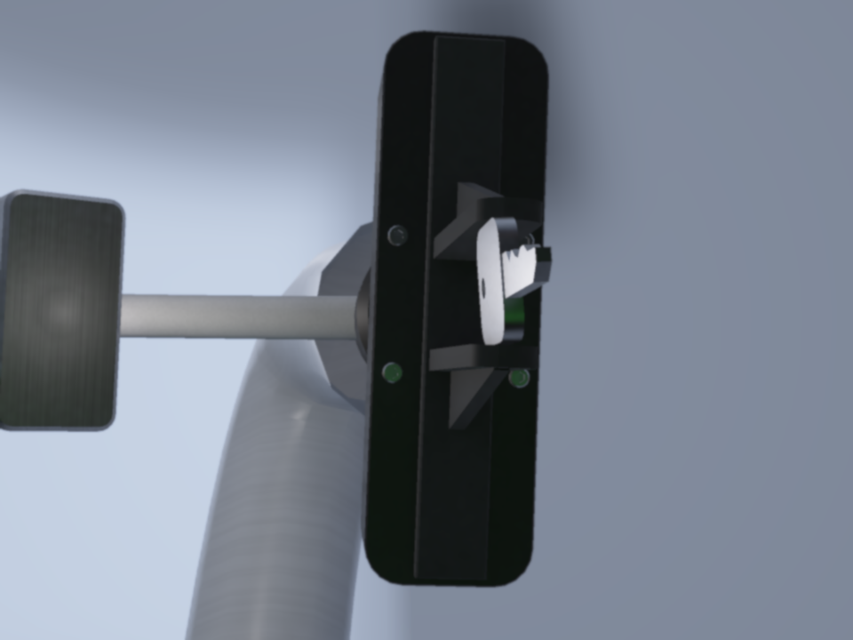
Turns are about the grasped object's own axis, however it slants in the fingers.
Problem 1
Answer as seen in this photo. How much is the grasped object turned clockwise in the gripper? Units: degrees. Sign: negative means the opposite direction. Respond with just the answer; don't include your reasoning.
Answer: -6
